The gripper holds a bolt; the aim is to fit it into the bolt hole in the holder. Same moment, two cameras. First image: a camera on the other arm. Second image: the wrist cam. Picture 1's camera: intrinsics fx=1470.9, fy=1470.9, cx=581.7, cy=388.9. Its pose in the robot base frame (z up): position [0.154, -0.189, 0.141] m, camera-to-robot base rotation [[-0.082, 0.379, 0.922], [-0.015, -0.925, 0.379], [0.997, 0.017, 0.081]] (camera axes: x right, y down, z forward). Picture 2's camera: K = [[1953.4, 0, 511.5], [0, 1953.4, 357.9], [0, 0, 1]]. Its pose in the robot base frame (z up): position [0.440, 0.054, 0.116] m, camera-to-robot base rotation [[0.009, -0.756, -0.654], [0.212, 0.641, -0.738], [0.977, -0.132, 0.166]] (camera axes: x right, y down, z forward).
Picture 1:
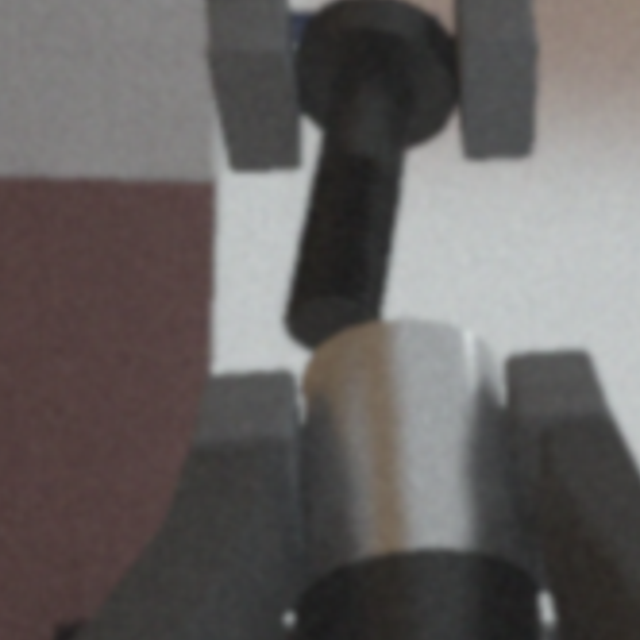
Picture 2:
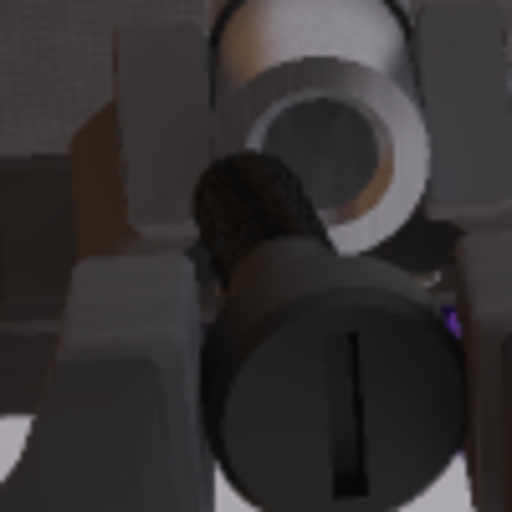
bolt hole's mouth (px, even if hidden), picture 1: (401, 380)
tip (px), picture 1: (330, 330)
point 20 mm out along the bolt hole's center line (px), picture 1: (392, 253)
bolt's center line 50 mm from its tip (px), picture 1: (380, 54)
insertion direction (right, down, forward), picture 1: [0.13, 0.81, -0.57]
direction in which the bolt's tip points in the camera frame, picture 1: [-0.04, 0.80, -0.59]
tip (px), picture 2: (246, 200)
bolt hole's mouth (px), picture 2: (320, 159)
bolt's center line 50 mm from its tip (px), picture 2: (345, 415)
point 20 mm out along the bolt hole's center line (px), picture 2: (326, 233)
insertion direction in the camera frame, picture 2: [-0.11, -0.46, 0.88]
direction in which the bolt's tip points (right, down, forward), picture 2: [-0.28, -0.43, 0.86]
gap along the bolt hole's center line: 7.3 mm
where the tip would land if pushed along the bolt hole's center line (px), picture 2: (246, 173)
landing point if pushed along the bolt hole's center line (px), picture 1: (332, 379)

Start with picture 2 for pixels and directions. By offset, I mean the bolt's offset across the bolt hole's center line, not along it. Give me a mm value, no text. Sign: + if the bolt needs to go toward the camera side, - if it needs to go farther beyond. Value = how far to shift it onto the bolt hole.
1.5

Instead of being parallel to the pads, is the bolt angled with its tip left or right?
left

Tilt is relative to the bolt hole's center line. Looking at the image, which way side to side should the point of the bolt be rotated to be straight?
Right

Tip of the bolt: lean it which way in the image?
Right

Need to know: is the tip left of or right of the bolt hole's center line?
left

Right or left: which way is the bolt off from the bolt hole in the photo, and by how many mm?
Left, 8.0 mm

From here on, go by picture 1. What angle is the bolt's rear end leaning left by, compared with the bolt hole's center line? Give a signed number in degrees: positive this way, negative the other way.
-10

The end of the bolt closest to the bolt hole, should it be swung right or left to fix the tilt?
It should be swung right.
